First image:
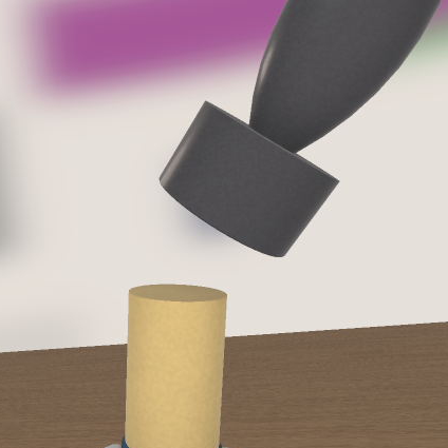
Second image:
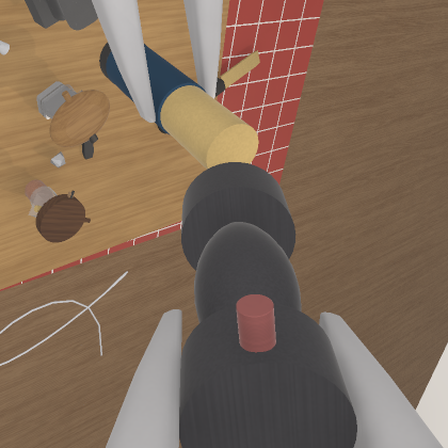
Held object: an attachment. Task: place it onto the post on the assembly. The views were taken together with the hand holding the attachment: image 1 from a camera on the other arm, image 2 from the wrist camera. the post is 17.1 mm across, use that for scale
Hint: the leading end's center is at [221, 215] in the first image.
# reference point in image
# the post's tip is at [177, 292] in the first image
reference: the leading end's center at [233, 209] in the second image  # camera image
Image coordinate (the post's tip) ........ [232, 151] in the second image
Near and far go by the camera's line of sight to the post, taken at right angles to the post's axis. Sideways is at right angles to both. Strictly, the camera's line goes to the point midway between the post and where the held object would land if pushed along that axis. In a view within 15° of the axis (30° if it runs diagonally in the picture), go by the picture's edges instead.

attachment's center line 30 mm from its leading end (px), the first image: [323, 62]
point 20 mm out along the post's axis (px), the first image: [181, 176]
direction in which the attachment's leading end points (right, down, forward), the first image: [-0.47, 0.79, 0.38]
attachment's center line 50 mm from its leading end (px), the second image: [252, 333]
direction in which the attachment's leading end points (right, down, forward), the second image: [0.05, -0.37, 0.93]
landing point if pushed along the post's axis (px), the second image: [207, 183]
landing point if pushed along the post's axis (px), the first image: [217, 285]
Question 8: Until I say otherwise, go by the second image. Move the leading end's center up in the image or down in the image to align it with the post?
up
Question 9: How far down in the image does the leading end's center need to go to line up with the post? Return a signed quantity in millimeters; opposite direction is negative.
-11.2
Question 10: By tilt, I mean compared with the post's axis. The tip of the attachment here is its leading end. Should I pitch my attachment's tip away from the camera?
No.
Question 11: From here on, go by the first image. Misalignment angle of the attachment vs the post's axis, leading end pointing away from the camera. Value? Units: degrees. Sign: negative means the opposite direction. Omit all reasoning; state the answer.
10
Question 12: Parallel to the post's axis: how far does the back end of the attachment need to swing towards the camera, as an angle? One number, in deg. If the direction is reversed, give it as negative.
-10
